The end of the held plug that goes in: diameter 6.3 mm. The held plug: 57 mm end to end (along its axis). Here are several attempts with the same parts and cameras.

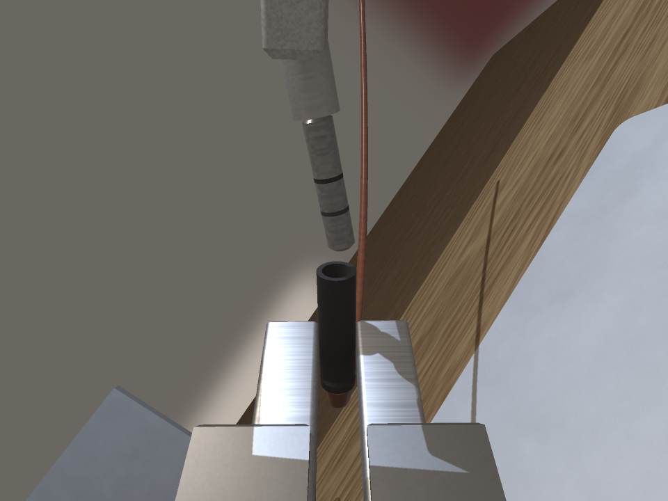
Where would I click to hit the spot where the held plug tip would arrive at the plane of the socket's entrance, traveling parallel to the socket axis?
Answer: (342, 270)

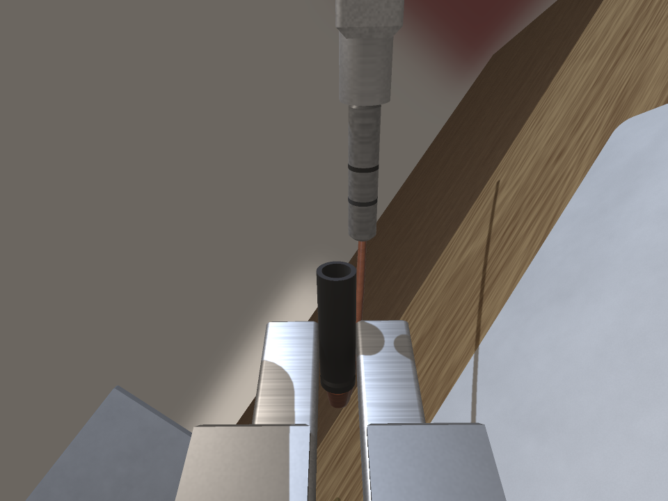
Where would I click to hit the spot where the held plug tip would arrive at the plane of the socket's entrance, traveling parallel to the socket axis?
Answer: (361, 270)

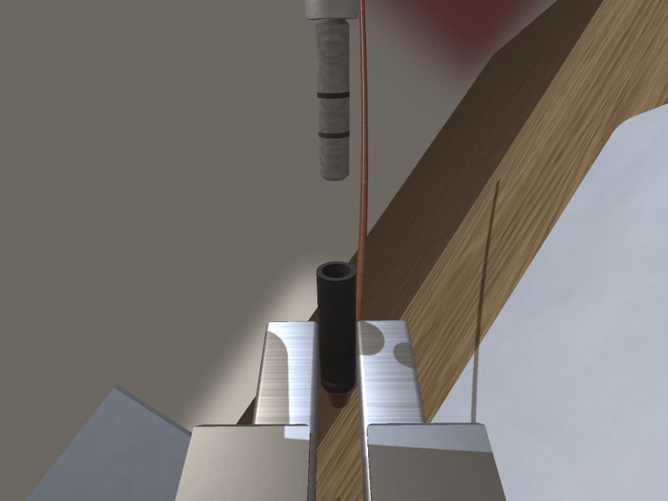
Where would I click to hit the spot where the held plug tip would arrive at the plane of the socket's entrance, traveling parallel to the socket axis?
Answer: (335, 270)

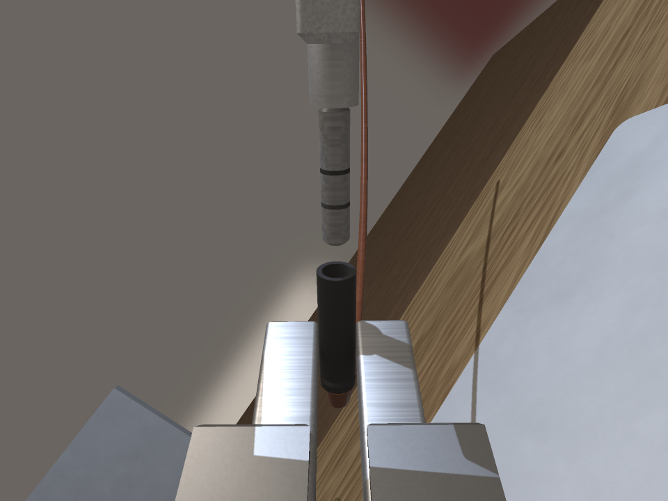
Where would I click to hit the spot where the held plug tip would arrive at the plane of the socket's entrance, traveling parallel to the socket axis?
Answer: (336, 270)

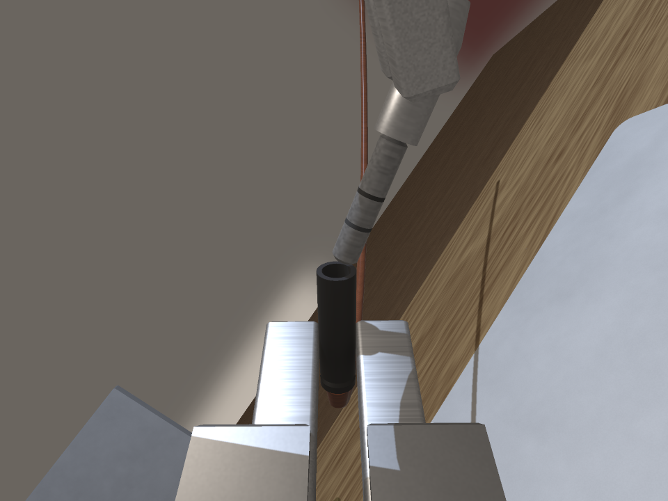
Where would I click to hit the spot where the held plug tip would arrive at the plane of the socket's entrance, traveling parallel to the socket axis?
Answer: (343, 270)

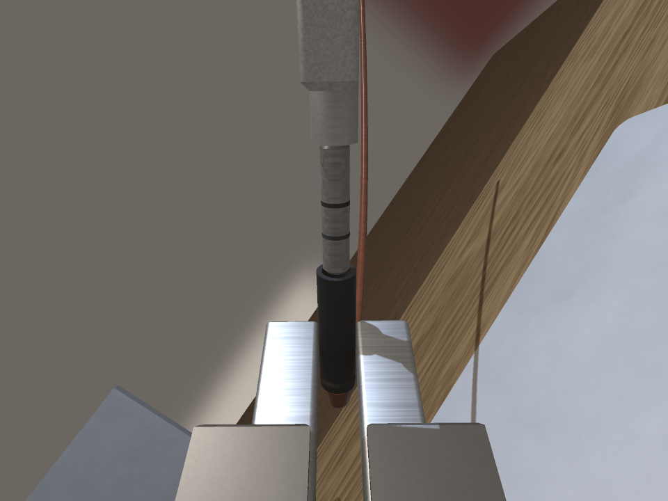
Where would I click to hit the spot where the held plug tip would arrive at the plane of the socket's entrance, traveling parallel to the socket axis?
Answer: (336, 271)

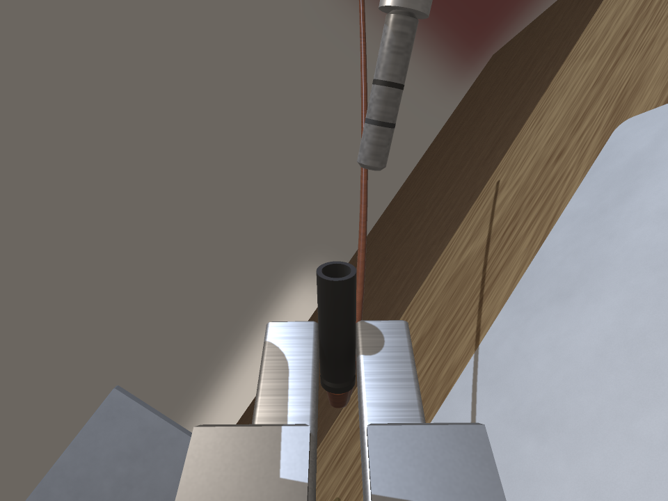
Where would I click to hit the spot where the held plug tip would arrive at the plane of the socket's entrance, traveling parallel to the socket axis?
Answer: (368, 267)

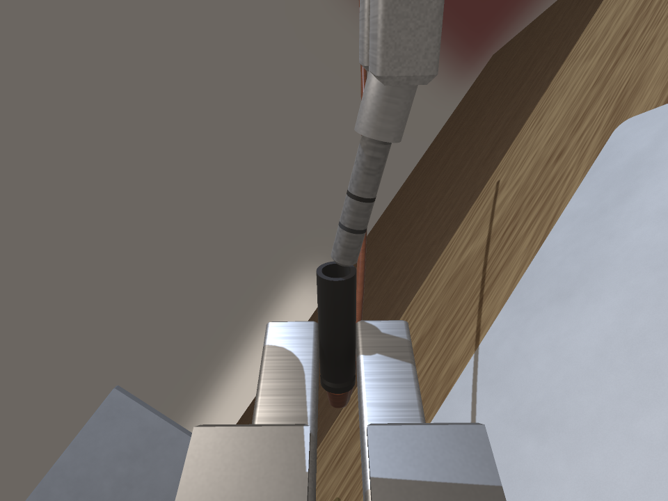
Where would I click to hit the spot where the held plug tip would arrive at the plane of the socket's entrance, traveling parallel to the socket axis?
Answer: (343, 271)
